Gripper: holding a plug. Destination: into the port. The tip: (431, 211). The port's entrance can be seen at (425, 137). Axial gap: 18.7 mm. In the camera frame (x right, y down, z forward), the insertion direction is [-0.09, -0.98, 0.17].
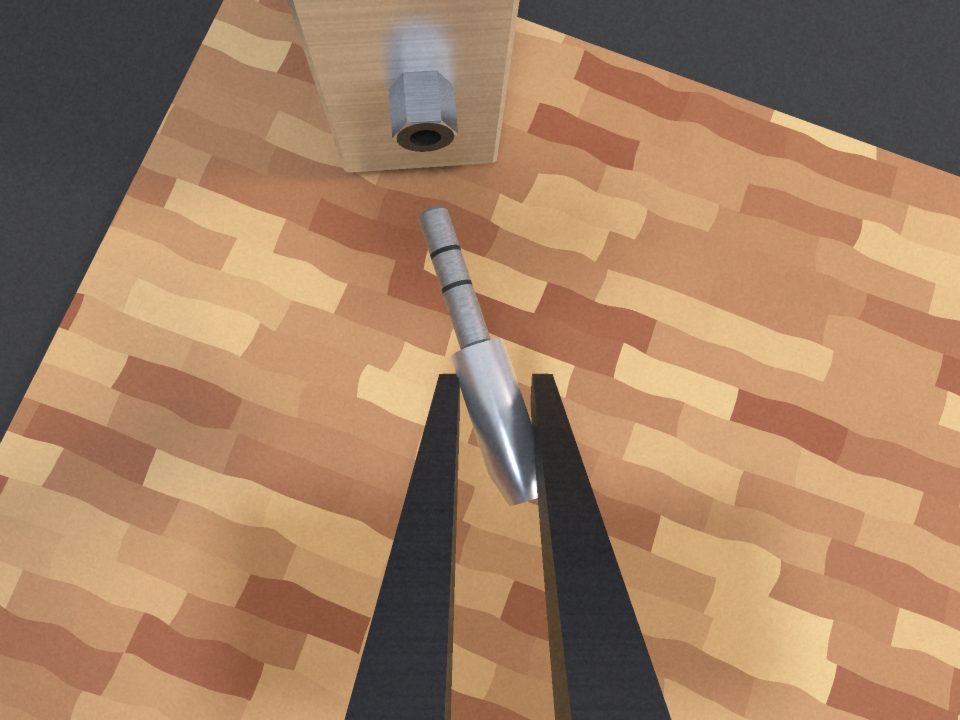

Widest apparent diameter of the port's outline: 31 px
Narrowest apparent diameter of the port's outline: 15 px
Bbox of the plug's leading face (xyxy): [421, 205, 442, 216]
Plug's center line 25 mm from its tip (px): (469, 325)
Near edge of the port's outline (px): (424, 129)
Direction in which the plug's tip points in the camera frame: [-0.31, -0.94, 0.14]
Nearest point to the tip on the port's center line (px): (432, 219)
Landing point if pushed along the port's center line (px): (424, 126)

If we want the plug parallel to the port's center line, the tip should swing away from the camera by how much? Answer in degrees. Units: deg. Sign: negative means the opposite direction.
+1.2

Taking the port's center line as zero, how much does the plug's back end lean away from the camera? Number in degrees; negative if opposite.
+1.2

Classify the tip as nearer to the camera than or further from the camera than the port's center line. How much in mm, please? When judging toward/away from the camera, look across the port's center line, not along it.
5 mm nearer

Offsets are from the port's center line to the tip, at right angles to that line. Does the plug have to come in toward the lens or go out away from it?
out
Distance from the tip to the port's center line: 5 mm
